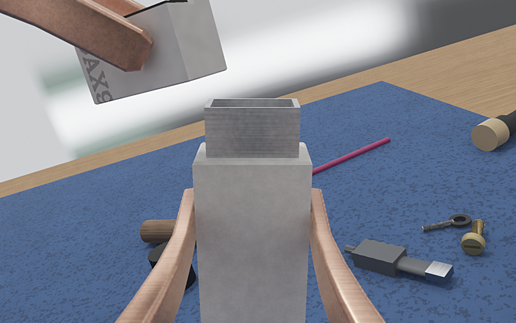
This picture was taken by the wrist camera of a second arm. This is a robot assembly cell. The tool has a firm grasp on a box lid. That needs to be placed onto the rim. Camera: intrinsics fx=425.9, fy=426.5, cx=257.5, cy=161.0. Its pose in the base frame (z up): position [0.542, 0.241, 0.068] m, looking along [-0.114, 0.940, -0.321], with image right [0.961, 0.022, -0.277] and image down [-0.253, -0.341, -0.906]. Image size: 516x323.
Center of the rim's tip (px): (252, 102)
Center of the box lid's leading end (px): (161, 87)
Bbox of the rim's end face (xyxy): [203, 98, 300, 107]
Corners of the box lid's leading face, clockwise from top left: (94, 105), (139, 92), (227, 70), (189, 81)
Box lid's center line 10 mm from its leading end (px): (145, 37)
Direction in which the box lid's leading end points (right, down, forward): [0.25, 0.94, 0.24]
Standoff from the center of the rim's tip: 4.3 mm
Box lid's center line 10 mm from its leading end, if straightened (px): (157, 35)
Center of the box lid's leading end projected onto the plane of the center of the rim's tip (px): (162, 109)
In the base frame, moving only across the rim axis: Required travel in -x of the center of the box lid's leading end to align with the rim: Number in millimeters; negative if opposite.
-17.2
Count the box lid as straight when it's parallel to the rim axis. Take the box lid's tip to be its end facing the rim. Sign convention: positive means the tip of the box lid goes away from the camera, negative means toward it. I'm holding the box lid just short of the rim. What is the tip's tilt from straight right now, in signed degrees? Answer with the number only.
-7
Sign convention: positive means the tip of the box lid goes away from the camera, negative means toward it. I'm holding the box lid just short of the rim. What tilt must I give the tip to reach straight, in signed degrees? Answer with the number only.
7
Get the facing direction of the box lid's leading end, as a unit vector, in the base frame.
[-0.02, -0.09, -1.00]
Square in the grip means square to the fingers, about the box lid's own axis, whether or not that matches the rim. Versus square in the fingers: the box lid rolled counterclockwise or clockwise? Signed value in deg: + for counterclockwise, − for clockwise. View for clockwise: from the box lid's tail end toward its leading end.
-25
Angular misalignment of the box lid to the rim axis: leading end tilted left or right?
Right
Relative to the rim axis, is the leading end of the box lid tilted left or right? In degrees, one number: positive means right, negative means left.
14
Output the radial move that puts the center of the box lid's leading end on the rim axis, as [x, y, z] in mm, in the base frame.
[17.2, 6.4, -5.0]
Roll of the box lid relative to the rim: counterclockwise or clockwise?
Clockwise
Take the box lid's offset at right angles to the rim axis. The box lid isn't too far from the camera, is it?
No, it isn't.
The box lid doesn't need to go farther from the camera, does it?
Yes, it does.
